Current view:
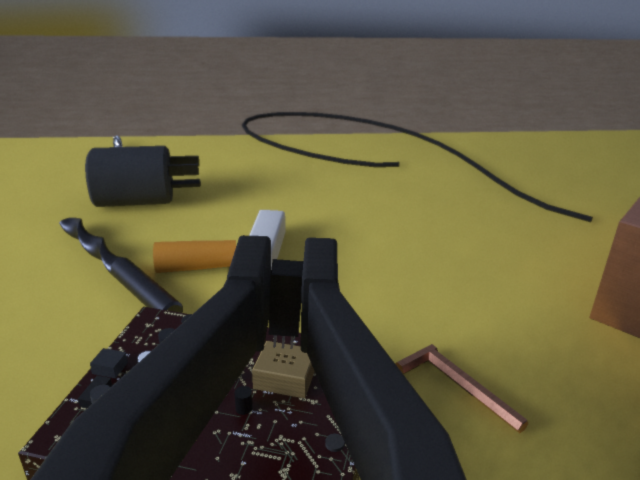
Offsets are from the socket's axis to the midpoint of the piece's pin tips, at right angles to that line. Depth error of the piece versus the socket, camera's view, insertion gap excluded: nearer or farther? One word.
nearer
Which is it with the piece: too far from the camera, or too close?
Too close to the camera, 2 mm.
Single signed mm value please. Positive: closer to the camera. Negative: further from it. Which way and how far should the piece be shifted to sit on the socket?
-2
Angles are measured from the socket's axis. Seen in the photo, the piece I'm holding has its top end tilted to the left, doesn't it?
No
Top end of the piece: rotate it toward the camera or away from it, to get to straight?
Away
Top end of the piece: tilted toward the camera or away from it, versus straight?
Toward
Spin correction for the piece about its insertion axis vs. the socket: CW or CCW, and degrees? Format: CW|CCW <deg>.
CW 12
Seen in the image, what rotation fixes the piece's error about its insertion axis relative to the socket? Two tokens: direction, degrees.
clockwise 12
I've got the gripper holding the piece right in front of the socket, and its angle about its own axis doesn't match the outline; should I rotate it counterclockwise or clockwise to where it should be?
Rotate it 12° clockwise.
